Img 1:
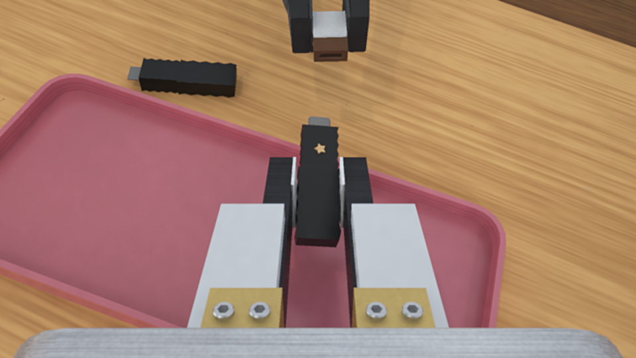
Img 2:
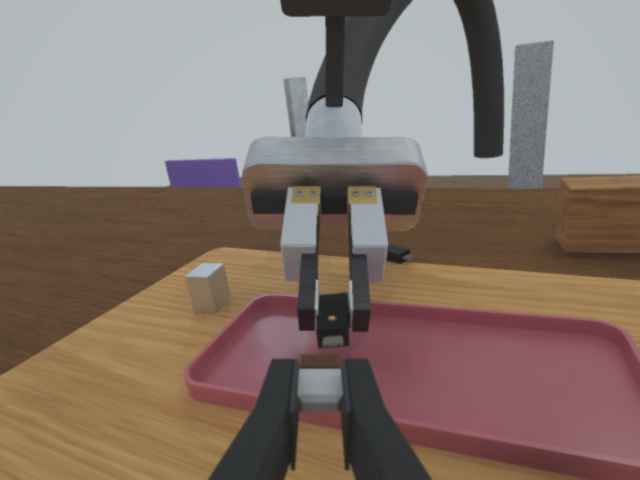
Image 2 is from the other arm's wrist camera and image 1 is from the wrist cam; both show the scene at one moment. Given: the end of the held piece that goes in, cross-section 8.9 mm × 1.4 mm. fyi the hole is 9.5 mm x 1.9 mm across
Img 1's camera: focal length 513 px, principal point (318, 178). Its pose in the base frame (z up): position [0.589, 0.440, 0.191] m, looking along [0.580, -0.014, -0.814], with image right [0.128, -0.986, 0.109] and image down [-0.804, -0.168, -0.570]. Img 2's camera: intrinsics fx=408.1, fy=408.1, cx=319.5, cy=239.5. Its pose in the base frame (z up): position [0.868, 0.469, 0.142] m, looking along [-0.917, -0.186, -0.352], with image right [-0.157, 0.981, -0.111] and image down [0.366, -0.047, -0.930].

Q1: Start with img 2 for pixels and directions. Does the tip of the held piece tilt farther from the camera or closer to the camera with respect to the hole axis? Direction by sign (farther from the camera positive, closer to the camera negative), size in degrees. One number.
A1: -3

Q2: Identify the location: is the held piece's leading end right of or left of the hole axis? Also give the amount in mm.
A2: right, 5 mm

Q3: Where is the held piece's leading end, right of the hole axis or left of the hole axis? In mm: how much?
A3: right, 5 mm

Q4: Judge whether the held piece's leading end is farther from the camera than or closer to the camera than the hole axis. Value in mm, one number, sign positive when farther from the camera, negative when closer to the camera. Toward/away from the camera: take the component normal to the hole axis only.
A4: 8
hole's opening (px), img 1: (330, 56)
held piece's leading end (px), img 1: (319, 117)
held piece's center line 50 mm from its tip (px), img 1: (317, 238)
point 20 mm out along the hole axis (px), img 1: (332, 94)
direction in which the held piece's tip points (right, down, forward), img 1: [0.02, -0.89, 0.45]
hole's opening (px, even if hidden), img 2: (319, 362)
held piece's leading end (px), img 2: (332, 344)
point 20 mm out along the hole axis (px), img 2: (319, 334)
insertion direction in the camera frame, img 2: [0.00, 0.28, -0.96]
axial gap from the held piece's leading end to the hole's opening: 25 mm
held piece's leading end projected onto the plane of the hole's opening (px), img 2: (334, 380)
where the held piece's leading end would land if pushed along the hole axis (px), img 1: (317, 69)

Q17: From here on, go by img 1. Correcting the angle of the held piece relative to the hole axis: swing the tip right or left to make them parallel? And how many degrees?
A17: left, 3°

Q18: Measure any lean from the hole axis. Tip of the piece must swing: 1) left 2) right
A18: 1
